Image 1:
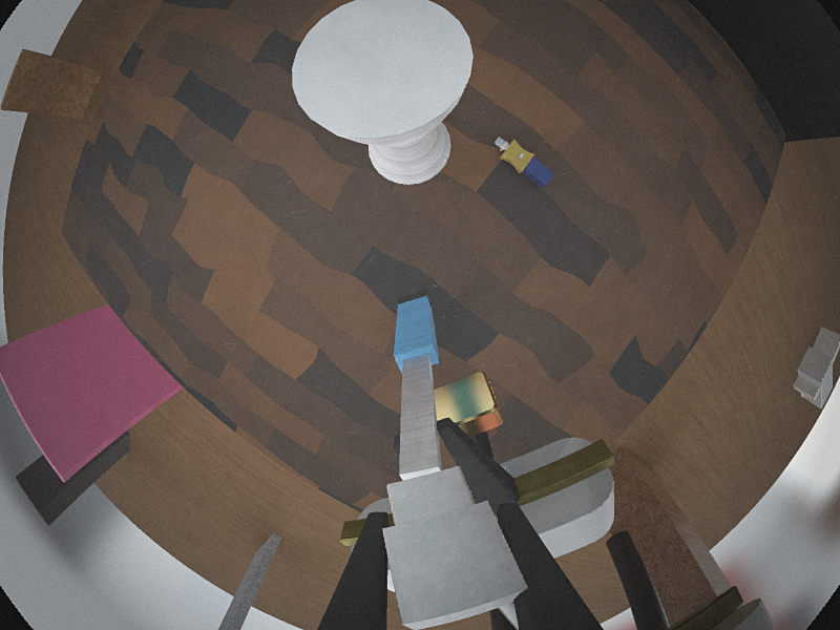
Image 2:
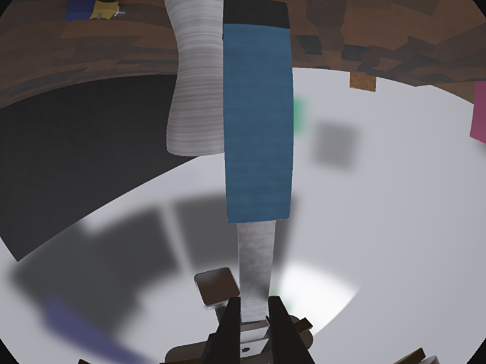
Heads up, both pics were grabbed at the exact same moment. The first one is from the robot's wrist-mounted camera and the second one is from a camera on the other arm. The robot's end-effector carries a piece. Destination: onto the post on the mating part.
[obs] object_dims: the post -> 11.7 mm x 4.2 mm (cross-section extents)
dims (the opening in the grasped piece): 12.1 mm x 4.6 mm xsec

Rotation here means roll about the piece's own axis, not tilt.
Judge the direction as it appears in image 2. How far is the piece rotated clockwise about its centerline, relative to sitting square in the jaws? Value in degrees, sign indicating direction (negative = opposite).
7
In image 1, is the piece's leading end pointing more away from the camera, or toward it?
Away
